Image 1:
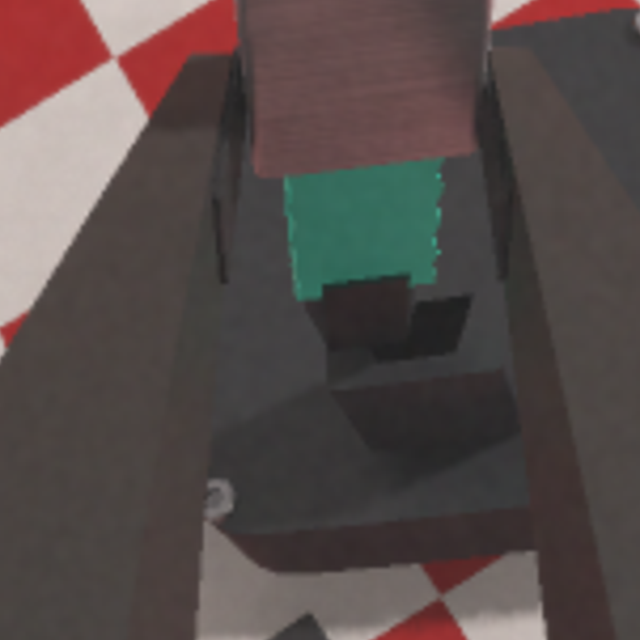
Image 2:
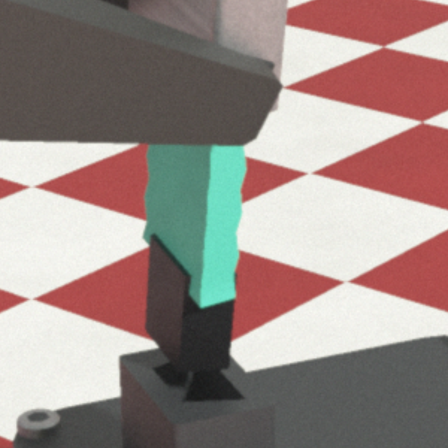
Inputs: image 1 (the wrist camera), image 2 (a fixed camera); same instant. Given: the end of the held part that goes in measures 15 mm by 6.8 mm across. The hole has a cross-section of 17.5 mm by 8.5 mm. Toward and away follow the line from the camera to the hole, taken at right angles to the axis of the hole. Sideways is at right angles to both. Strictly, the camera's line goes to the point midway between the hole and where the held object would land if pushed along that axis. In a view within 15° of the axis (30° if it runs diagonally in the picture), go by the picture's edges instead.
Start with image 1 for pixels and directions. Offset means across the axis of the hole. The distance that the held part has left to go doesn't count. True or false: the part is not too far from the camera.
False
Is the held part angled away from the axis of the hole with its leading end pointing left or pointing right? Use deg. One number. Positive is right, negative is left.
-13
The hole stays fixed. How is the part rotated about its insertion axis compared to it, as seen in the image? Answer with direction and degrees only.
counterclockwise 8 degrees
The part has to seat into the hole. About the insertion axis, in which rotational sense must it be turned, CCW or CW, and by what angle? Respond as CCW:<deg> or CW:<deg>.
CW:8
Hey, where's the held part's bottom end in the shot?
(364, 325)
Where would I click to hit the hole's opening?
(411, 330)
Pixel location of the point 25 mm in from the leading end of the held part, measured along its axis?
(362, 226)
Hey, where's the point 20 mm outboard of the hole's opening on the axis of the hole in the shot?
(373, 257)
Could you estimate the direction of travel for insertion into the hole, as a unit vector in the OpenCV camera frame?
[0.22, 0.59, 0.78]
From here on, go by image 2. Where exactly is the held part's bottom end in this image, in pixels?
(182, 346)
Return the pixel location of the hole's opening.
(194, 379)
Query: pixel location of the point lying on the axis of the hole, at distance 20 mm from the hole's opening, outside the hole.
(190, 246)
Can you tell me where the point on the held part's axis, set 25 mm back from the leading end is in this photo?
(192, 202)
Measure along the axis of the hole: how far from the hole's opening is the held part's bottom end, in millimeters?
2.5 mm
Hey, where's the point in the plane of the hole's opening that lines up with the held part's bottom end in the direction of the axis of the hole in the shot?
(183, 362)
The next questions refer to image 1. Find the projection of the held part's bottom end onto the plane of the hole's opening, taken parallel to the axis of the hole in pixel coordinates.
(369, 333)
